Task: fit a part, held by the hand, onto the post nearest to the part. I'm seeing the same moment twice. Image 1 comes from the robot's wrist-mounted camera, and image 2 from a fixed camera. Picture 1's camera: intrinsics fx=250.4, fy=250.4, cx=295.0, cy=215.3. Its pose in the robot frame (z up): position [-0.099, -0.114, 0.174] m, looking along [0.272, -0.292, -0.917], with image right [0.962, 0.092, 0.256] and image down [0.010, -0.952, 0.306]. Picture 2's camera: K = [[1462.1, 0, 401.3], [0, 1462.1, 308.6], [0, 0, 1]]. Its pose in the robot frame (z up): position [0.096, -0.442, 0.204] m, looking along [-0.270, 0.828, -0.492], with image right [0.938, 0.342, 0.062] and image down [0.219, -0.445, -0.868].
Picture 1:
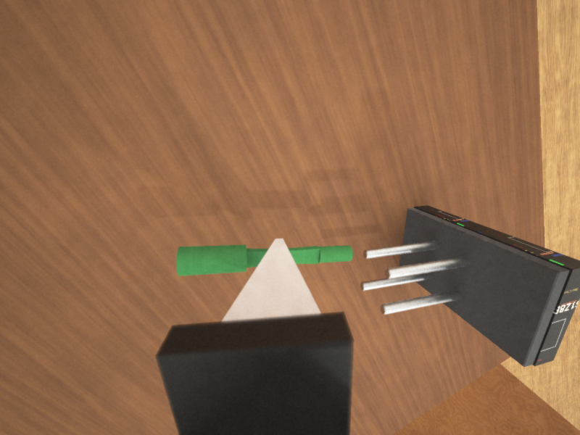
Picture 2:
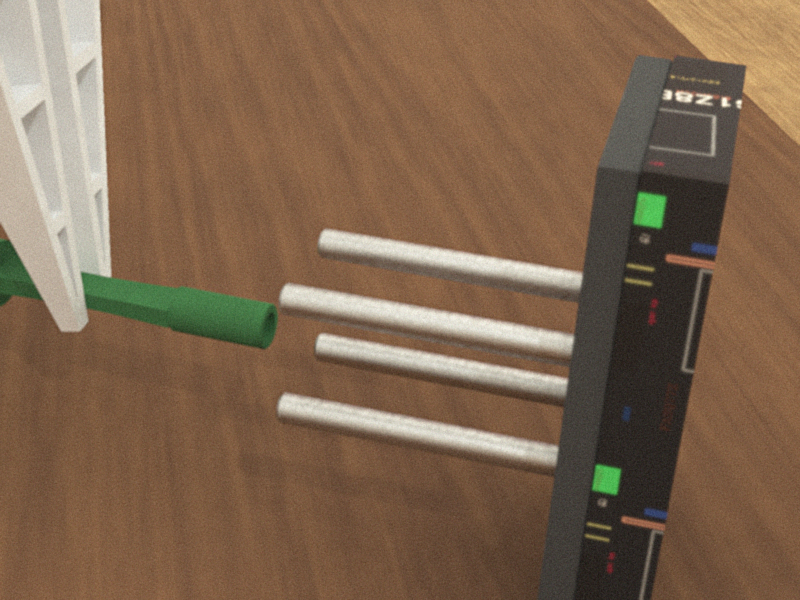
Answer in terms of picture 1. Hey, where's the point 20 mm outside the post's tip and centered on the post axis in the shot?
[338, 258]
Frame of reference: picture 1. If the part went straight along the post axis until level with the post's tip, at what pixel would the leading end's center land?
[365, 251]
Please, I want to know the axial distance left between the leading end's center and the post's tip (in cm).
1.21
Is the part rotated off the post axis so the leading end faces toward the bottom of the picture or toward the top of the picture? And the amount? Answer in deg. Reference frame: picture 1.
4° down
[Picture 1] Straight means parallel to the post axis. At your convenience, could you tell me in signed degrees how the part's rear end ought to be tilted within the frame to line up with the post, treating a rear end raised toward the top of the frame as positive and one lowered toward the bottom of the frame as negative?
-4°
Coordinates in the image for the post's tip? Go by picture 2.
[317, 346]
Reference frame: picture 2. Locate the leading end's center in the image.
[269, 326]
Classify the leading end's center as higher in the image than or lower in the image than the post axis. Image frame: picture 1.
higher
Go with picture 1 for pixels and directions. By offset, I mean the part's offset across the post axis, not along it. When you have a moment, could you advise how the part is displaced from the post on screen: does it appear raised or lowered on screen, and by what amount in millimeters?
Raised, 2.3 mm
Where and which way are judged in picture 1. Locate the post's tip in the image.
[364, 254]
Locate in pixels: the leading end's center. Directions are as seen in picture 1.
[349, 253]
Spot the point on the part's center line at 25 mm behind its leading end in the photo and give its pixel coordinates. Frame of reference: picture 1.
[314, 254]
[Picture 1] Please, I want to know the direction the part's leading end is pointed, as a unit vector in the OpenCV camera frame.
[0.97, -0.01, 0.24]
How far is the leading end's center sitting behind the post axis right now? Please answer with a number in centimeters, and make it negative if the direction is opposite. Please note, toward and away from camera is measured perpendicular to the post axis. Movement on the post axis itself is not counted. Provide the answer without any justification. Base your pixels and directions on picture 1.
-0.23
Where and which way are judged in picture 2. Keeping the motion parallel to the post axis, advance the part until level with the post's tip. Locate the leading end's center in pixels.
[321, 336]
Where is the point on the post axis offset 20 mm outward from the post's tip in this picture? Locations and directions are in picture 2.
[231, 330]
